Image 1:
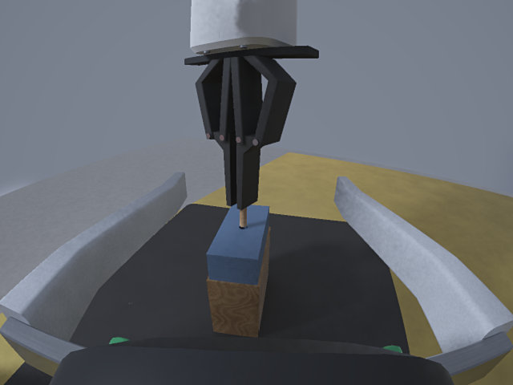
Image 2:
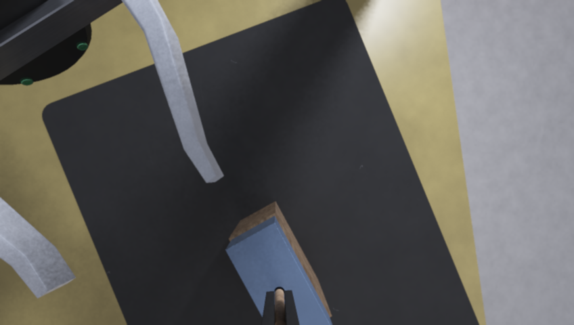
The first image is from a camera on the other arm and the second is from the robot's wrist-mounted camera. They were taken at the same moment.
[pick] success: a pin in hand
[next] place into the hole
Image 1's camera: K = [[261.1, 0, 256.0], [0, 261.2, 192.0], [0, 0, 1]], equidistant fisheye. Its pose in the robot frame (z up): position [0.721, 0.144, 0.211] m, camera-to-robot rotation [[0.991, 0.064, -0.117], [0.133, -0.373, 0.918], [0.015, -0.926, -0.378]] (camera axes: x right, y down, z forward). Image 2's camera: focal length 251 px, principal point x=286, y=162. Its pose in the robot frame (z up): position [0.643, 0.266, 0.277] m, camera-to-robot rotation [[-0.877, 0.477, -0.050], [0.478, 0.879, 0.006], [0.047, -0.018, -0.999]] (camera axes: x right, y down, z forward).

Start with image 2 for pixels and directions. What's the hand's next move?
It's lined up and straight, so guide it straight in.
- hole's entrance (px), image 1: x=243, y=227
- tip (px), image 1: x=243, y=225
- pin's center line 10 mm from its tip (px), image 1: x=243, y=215
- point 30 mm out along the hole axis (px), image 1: x=243, y=197
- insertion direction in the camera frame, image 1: [-0.02, 0.93, 0.38]
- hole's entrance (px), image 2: x=279, y=292
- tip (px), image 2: x=279, y=293
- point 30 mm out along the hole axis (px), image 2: x=280, y=316
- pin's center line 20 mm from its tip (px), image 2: x=279, y=309
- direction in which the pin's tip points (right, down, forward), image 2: [-0.05, 0.02, 1.00]
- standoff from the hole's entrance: 2.1 mm
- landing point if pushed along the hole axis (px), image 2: x=279, y=292
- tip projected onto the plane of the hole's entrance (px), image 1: x=243, y=227
